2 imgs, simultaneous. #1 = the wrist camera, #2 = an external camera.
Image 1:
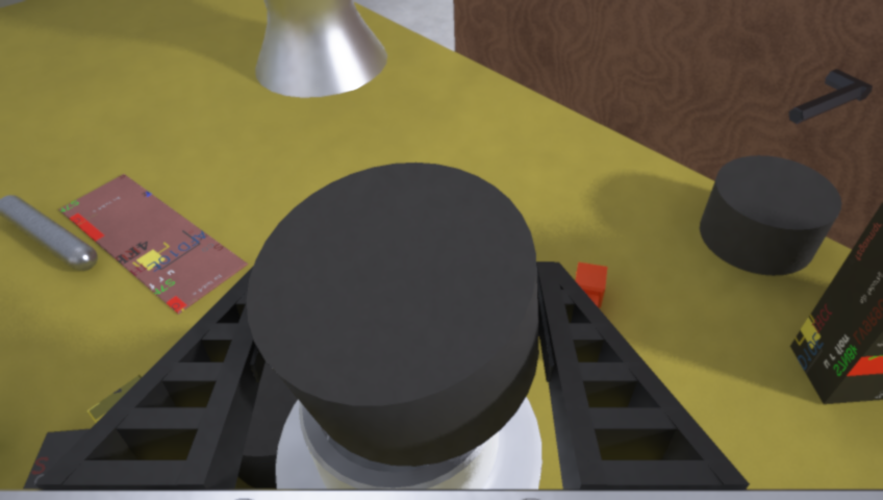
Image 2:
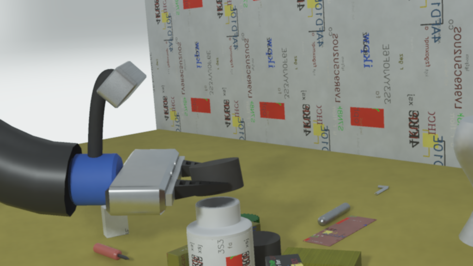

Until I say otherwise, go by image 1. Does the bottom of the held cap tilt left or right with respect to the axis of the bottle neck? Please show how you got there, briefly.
Bottom at (417, 345)
20 mm back along its center line: (397, 289)
If it were straight, that would be at (409, 277)
The difference has a component of 14.0 px left
At about 5.84 px/mm, that's 14.0 / 5.84 = 2.4 mm
Its back end leans asin(2.4 / 20) = 7° that way, so its bottom points right
Answer: right

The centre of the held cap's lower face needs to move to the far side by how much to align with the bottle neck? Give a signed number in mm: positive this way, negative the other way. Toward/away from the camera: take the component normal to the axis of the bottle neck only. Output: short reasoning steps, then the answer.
Image 1: bottom at (417, 345), bottle neck at (399, 391)
Image 2: bottom at (219, 190), bottle neck at (217, 202)
Let g be the gap along the axis, d the offset away from image 1's camera, and s the offset to the right in image 1
s ≈ 5.1 mm
In image 1 it looks 8.0 mm out along the axis: 0.53 g + 0.85 d - 0.03 s = 8.0
In image 2 it looks 10.7 mm out along the axis: 0.96 g + 0.03 d - 0.26 s = 10.7
Solving: g = 12.5 mm, d = 1.8 mm
Answer: -1.8

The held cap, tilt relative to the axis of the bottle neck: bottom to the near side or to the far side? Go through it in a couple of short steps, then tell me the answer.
If it were straight, the held cap would be seen about 36° from end-on
It's seen about 30° from end-on
Its back end leans 36 - 30 = 6° to the near side, so its bottom points to the far side
Answer: far side

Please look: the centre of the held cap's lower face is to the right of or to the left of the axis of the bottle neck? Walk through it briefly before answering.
Bottom at (417, 345), bottle neck at (399, 391)
Gap along the axis ≈ 12.5 mm
Pushed straight on, it lands at (422, 379)
Its miss has a component of 24.5 px right
Scale that way ≈ 4.77 px/mm
Offset = 24.5 / 4.77 = 5.1 mm
Answer: right
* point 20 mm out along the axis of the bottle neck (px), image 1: (388, 334)
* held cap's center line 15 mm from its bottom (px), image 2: (216, 174)
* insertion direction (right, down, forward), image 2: [0.07, 0.98, 0.16]
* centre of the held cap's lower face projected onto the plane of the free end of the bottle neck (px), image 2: (220, 203)
